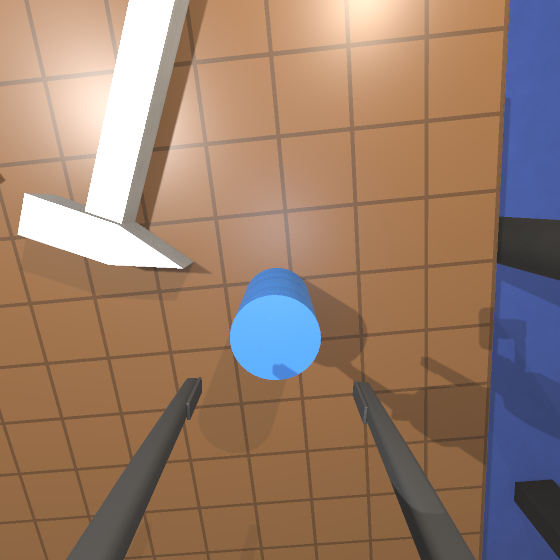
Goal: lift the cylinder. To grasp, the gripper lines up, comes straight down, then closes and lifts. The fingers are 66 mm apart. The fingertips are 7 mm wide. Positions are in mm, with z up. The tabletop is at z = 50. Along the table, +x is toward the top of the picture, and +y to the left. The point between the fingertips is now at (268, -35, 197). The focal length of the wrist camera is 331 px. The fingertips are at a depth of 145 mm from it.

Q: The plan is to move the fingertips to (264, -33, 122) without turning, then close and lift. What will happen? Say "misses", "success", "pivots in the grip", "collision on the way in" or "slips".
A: success

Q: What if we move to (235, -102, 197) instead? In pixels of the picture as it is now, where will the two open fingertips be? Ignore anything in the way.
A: (350, 450) and (494, 453)

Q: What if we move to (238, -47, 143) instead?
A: (245, 381) and (351, 384)

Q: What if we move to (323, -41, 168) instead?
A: (222, 249) and (357, 252)

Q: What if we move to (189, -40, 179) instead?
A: (226, 499) and (348, 501)

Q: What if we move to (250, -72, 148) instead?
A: (284, 367) and (395, 370)

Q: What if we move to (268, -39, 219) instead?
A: (198, 414) and (374, 418)

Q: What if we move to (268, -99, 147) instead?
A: (330, 338) and (443, 341)
